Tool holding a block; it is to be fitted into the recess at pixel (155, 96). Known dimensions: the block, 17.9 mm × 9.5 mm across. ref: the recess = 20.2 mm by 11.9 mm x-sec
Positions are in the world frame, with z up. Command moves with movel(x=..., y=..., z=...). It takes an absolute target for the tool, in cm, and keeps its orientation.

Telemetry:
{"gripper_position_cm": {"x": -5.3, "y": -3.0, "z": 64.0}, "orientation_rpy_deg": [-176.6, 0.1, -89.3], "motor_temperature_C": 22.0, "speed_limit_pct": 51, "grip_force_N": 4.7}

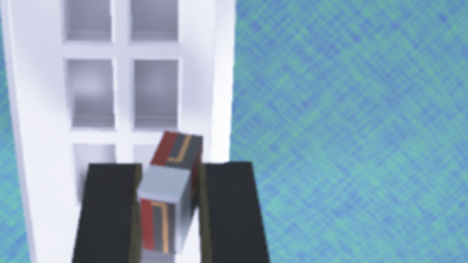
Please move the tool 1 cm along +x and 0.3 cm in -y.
movel(x=-4.3, y=-3.3, z=64.0)
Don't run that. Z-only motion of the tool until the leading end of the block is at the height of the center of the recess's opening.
movel(x=-5.3, y=-3.0, z=62.8)
